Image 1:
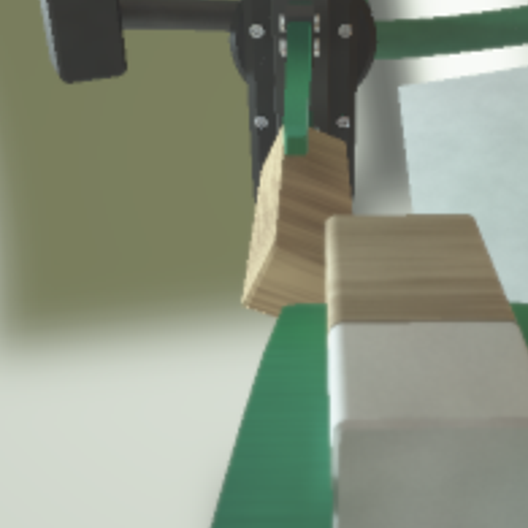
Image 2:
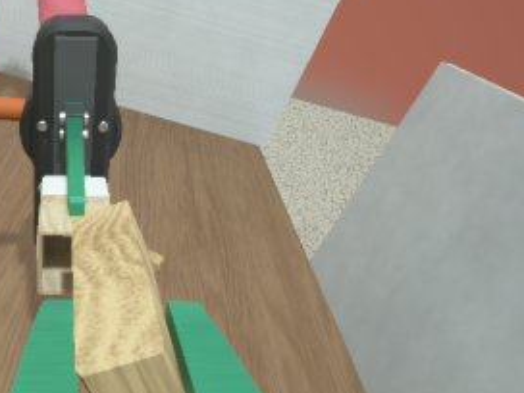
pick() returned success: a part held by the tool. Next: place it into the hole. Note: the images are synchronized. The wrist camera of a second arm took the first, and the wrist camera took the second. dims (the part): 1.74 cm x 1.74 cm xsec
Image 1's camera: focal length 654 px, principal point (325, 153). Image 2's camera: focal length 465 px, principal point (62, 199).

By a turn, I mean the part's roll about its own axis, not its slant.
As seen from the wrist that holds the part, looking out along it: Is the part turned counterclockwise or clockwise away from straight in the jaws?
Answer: Counterclockwise

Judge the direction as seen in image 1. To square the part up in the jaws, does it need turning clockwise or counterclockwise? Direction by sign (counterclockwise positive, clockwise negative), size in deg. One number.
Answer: 24.2

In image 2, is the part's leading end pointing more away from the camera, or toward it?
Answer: Away

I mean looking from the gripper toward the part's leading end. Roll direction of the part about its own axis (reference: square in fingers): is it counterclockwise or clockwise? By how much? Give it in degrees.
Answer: 24.2° counterclockwise

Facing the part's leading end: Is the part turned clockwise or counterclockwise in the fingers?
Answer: Clockwise
